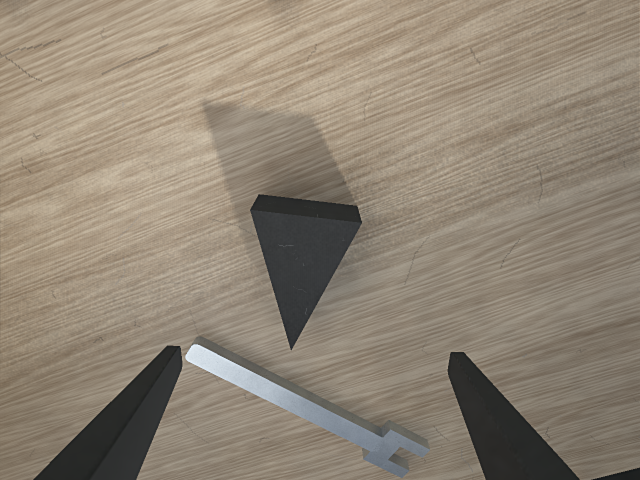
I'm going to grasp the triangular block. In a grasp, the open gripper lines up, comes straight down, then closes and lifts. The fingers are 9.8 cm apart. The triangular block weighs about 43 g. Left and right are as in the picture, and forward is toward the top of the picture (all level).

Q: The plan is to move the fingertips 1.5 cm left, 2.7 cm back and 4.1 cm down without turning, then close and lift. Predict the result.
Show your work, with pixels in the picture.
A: Open fingertips: (184, 349) and (386, 354)
Their height above the table: 3.3 cm
Way in: clear.
Between the pads: nothing. They close 0.7 cm short of it.
Answer: The fingers miss it, and close on air.
